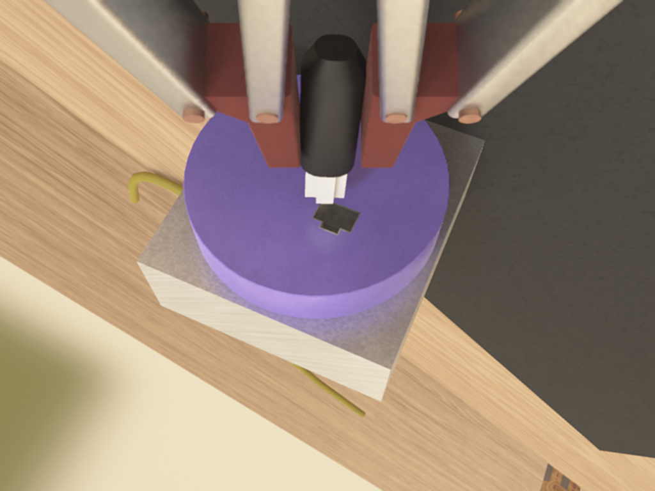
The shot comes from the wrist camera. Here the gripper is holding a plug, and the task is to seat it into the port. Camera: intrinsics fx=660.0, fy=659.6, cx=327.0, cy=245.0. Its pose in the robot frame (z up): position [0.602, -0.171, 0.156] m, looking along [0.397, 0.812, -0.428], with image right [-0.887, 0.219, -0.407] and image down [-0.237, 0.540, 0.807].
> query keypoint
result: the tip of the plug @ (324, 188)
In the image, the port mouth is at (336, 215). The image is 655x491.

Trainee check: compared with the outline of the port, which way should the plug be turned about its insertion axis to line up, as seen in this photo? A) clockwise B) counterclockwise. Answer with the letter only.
A

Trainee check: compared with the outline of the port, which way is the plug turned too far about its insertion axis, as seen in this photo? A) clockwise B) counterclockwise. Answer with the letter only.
B

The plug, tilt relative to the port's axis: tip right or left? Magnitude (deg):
2° left

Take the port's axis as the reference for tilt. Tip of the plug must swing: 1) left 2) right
2

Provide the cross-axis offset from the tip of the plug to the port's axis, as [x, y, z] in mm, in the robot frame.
[-5.1, 1.3, 2.7]

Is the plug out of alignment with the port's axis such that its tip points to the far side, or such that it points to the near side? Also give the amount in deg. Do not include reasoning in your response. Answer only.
1° to the near side

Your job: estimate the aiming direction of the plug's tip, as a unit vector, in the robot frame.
[0.28, 0.96, 0.04]

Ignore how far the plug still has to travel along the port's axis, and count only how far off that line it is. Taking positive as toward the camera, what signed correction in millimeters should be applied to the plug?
+4.6 mm

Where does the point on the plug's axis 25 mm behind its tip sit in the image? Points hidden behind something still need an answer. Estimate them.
(328, 136)

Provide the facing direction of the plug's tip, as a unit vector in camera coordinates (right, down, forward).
[-0.05, 0.48, 0.87]

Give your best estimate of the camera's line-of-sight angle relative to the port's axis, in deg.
30

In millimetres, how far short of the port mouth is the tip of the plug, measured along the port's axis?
8.1 mm

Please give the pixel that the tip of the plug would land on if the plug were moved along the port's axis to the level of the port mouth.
(324, 202)

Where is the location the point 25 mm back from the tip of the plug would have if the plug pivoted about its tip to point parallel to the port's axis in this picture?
(324, 138)
